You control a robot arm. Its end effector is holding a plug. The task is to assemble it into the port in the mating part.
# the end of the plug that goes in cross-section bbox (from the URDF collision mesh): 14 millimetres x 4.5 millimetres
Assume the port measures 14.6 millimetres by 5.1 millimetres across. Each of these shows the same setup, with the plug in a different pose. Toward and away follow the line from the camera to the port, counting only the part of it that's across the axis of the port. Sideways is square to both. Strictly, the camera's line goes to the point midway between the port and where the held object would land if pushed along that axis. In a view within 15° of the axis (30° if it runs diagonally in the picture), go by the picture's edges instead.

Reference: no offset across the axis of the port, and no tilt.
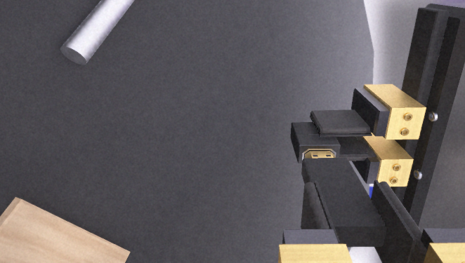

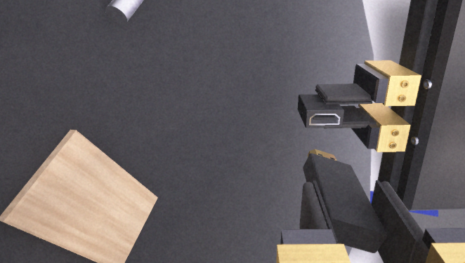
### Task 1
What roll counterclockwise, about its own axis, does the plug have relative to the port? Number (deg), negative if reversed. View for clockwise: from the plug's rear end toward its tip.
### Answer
-19
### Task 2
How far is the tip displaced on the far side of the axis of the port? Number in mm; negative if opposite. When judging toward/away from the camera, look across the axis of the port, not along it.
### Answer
6.2
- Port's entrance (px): (324, 119)
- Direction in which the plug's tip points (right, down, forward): [0.04, -0.36, 0.93]

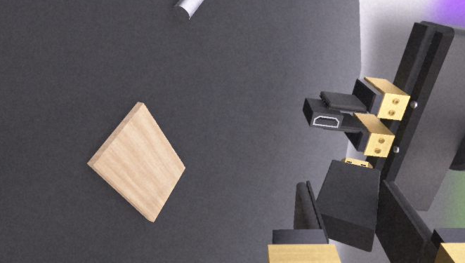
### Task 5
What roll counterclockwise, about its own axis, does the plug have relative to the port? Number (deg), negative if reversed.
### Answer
9
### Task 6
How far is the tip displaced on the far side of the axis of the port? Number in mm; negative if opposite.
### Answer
-1.8
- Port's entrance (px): (326, 121)
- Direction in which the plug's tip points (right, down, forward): [0.44, -0.27, 0.85]

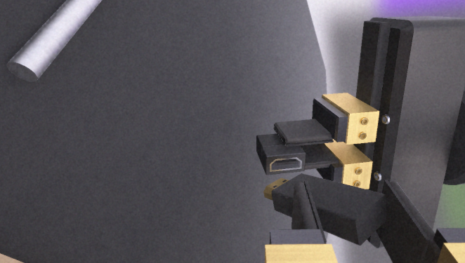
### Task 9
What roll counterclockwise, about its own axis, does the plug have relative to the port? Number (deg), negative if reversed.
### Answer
5
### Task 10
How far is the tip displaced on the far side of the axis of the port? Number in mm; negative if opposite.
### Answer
2.6
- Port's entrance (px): (285, 164)
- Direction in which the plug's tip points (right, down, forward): [-0.61, 0.02, 0.80]

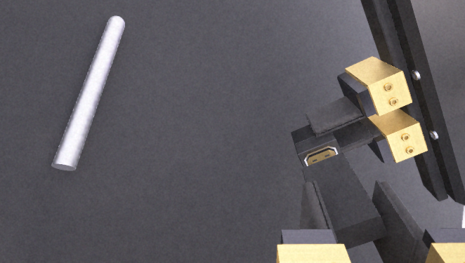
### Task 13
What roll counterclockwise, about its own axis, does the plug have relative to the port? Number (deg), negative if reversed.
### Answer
0
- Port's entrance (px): (320, 155)
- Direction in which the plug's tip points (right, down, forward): [0.02, -0.34, 0.94]

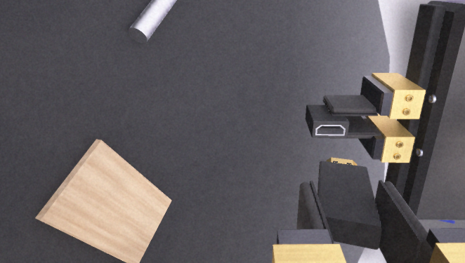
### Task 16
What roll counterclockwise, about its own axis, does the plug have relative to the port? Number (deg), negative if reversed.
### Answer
0
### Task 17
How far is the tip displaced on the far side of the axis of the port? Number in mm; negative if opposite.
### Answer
3.8
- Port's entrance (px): (330, 130)
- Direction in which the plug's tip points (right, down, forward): [0.27, -0.26, 0.93]

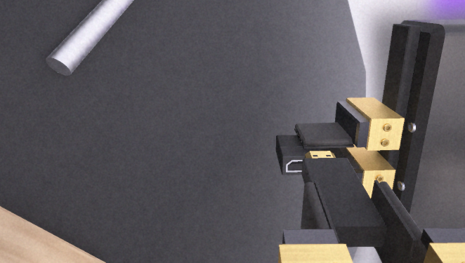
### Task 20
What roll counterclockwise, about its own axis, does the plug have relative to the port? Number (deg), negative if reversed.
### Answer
0
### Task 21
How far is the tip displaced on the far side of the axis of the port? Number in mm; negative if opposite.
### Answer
-2.4
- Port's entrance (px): (302, 165)
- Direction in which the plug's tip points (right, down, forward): [0.00, -0.38, 0.93]

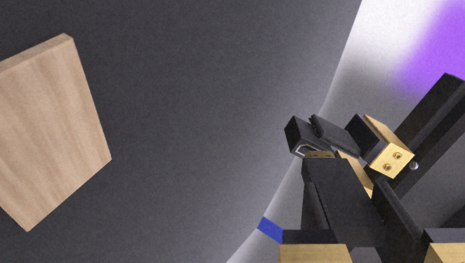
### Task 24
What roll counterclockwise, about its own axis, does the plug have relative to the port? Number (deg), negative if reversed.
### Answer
28
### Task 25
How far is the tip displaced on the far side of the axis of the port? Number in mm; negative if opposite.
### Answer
-0.6
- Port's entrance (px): (312, 153)
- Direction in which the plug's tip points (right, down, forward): [-0.01, -0.38, 0.93]
